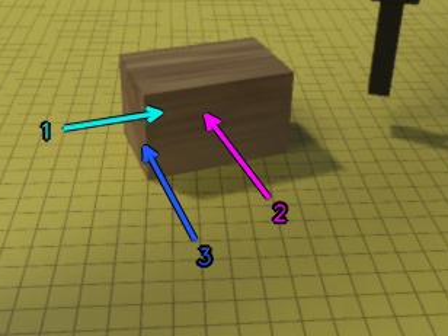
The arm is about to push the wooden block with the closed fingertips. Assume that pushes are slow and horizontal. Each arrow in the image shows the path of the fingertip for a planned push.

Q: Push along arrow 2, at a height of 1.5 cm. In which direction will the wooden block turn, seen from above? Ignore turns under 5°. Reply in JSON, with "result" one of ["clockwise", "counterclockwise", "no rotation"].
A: {"result": "no rotation"}
